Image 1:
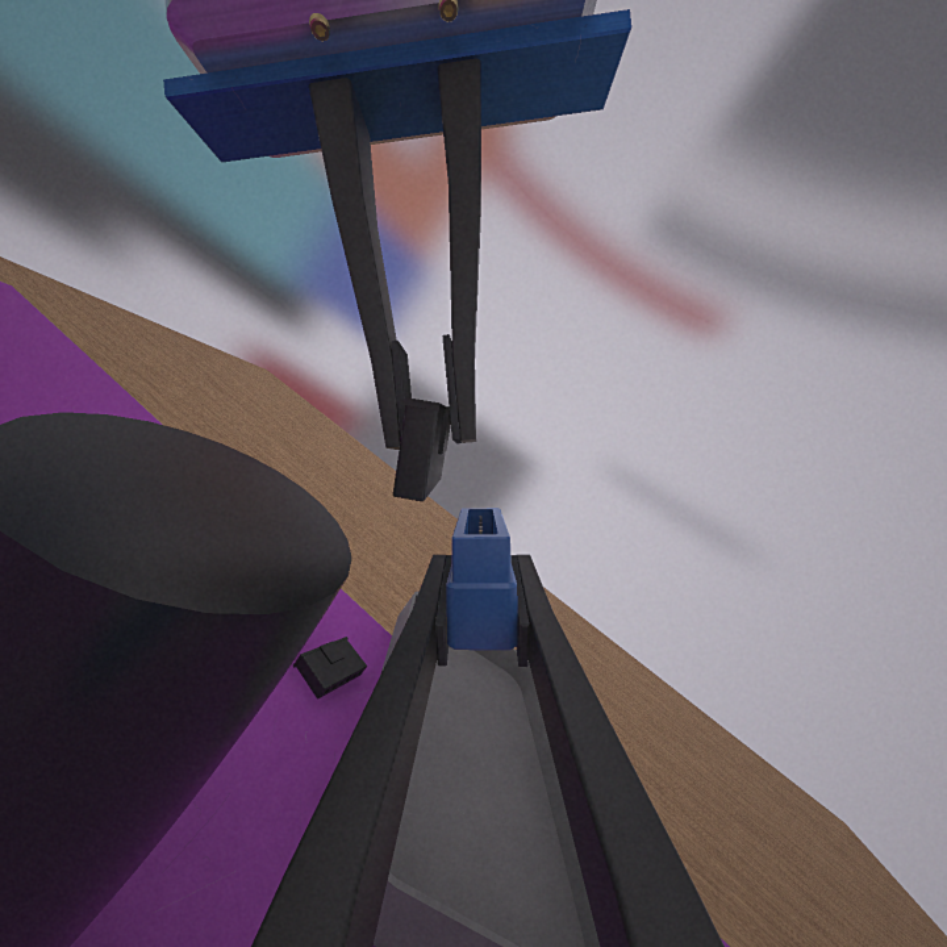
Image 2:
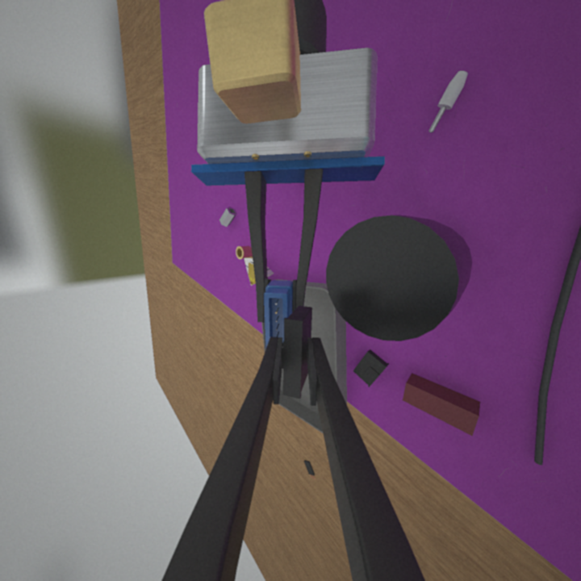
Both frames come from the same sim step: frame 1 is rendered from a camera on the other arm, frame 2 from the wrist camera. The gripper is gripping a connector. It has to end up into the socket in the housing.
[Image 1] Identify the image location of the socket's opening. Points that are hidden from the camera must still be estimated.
(480, 519)

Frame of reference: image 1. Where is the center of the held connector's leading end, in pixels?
(420, 486)

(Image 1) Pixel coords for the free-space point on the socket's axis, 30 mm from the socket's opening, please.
(479, 422)

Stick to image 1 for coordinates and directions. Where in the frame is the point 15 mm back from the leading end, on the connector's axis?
(428, 439)

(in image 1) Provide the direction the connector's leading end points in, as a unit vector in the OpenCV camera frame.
[-0.17, 0.98, 0.12]

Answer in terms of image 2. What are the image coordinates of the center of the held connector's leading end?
(304, 337)

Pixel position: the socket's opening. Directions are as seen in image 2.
(276, 326)

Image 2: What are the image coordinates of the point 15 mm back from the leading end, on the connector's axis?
(297, 349)

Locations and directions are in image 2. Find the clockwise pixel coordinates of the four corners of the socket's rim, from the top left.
(268, 297), (282, 298), (283, 353), (270, 352)

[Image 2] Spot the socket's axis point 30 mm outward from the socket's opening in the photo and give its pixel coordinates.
(266, 353)

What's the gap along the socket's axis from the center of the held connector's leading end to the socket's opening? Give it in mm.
10 mm

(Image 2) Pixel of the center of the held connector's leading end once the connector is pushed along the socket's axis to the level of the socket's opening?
(305, 329)

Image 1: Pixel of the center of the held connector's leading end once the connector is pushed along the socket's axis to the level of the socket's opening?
(421, 519)

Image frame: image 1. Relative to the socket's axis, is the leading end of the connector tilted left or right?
left

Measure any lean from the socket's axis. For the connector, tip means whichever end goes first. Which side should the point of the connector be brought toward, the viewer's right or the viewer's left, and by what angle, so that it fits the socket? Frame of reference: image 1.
The viewer's right, 10°

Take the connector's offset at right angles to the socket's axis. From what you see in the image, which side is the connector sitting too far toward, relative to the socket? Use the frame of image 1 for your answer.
The left

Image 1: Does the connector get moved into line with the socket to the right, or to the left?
right

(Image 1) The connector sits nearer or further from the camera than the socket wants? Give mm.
Further, 3 mm.

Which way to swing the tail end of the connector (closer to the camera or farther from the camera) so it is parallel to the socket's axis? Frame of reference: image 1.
farther
